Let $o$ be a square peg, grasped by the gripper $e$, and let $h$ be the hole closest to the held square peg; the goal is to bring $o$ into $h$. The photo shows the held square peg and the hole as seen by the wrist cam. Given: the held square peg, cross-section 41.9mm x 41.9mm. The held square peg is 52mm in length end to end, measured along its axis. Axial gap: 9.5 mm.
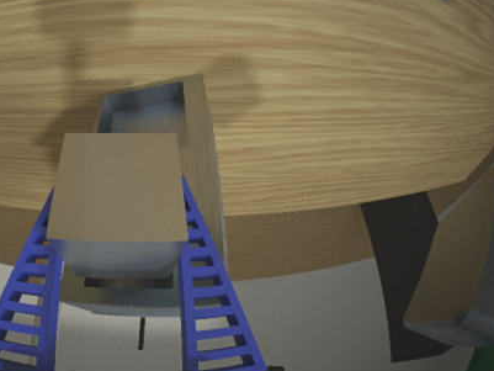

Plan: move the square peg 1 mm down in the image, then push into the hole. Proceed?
Not yet. Swing the square peg's rear end 18° left, pivoting on its leading end. Turn it 4° clockwise, as seen from its rear end. Then make that move, and guide it straight in.
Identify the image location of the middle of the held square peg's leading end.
[123, 236]
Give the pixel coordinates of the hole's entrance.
[129, 245]
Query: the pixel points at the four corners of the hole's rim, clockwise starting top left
[95, 209], [173, 203], [172, 288], [83, 286]
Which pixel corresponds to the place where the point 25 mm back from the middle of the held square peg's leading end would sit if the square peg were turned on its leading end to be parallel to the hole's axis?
[102, 215]
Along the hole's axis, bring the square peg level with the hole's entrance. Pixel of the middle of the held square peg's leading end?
[129, 243]
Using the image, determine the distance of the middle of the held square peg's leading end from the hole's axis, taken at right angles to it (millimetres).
1
